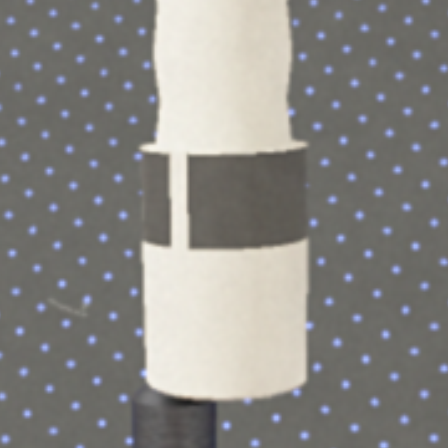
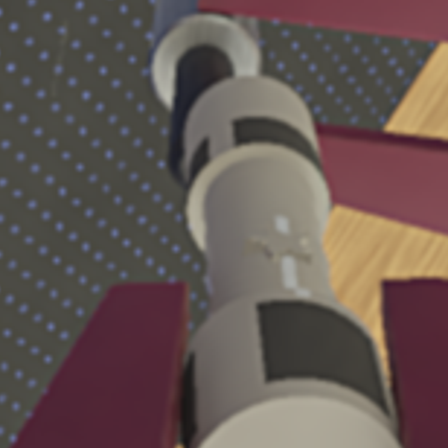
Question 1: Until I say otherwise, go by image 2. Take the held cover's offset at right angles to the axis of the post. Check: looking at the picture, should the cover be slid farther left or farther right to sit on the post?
Farther left
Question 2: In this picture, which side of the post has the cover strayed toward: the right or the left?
It has strayed toward the right.
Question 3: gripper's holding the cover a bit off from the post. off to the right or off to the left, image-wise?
to the right
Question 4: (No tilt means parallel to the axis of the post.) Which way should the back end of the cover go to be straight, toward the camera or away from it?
Toward the camera, by 2°.
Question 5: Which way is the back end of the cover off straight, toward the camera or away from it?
Away from the camera, by 2°.
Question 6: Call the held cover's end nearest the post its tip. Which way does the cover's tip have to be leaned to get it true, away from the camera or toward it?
Away
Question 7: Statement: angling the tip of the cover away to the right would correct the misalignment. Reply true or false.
true
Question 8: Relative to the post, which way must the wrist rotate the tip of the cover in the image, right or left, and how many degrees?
Right, 2 degrees
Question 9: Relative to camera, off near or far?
Near
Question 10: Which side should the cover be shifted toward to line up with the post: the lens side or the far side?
the far side
